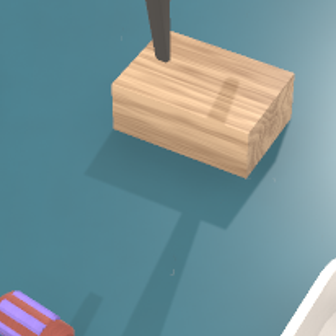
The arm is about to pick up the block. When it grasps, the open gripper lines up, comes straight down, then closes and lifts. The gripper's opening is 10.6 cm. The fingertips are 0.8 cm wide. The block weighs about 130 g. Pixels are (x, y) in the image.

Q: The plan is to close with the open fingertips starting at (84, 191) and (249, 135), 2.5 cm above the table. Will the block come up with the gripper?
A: No
